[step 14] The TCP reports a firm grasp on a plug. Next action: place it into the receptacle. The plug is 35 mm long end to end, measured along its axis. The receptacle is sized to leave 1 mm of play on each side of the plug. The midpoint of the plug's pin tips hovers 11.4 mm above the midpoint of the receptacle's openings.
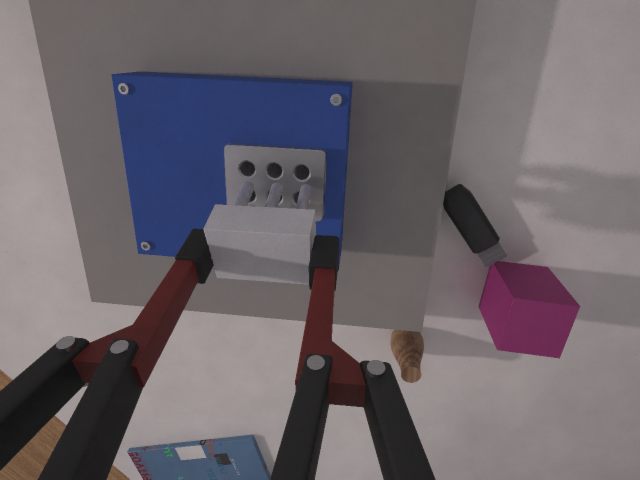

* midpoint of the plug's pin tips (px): (278, 199)
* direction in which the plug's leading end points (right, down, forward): [0.12, -0.68, 0.73]
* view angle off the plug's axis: 39°
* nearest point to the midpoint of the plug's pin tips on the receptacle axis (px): (268, 192)

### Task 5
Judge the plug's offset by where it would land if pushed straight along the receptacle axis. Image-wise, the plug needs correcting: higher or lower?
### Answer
Higher

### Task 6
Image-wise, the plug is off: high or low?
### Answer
Low

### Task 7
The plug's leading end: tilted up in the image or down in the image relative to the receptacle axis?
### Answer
up

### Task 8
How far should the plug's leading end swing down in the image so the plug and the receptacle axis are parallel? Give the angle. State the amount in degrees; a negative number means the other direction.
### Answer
19

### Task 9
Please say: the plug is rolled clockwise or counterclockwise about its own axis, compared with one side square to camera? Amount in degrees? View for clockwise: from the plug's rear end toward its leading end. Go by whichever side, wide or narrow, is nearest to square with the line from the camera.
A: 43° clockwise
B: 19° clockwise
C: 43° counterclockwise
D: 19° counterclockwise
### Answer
D
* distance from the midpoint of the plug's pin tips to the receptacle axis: 5 mm
